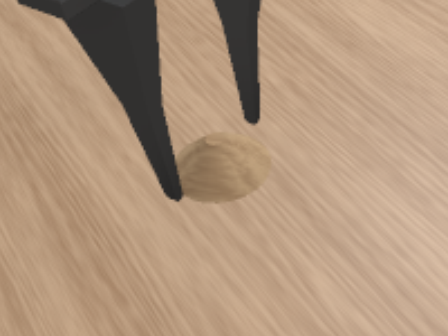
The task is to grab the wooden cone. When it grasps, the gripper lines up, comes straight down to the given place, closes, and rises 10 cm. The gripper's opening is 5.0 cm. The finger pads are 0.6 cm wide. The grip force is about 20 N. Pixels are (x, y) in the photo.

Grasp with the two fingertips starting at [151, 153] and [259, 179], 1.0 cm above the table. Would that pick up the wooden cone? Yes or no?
No
